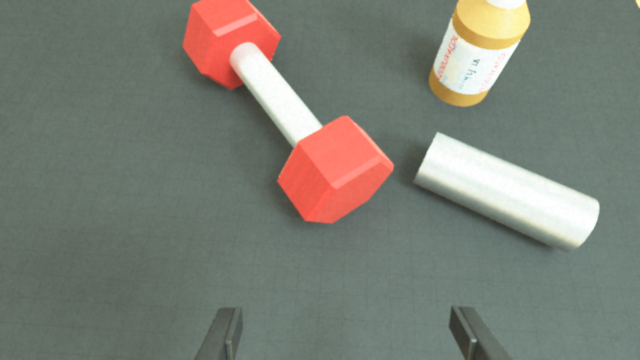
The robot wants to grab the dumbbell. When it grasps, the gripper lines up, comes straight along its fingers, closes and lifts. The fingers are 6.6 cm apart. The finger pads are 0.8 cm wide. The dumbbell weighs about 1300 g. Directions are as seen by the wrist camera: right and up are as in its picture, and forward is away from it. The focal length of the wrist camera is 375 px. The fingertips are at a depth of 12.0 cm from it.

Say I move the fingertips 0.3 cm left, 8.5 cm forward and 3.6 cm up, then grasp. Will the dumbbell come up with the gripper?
No.
